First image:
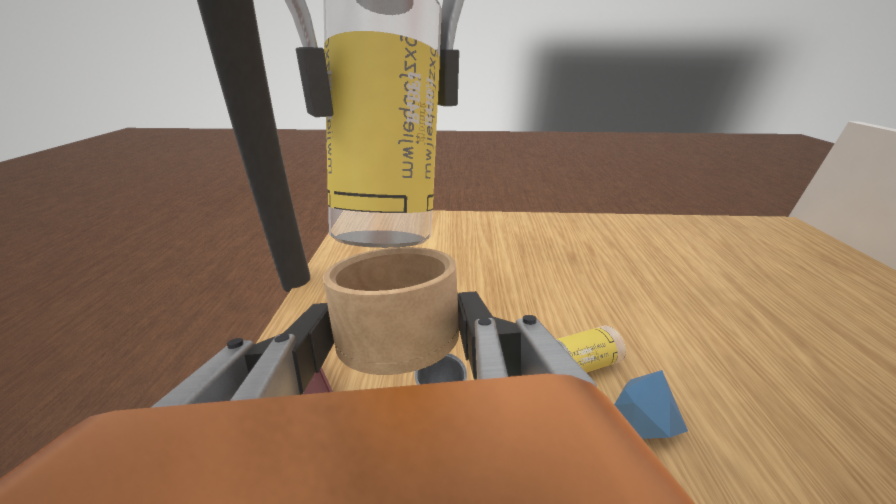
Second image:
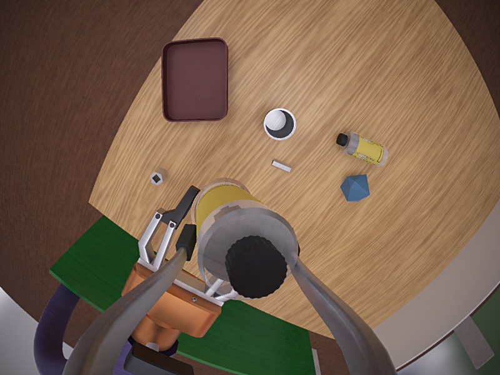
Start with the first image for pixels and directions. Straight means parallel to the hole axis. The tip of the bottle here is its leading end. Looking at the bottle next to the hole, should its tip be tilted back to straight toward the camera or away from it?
Its tip should be tilted back away from the camera.

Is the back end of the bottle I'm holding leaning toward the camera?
No.

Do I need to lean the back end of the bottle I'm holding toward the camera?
Yes.

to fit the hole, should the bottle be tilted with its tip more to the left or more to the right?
right

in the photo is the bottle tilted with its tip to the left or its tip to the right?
left

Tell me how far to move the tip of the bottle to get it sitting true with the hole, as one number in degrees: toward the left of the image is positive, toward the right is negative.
-7°

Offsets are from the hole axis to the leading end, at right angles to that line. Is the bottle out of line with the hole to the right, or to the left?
left

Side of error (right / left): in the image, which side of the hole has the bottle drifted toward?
Left

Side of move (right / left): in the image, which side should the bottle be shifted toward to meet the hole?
Right

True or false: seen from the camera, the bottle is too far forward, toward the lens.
False

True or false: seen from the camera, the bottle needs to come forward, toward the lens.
True
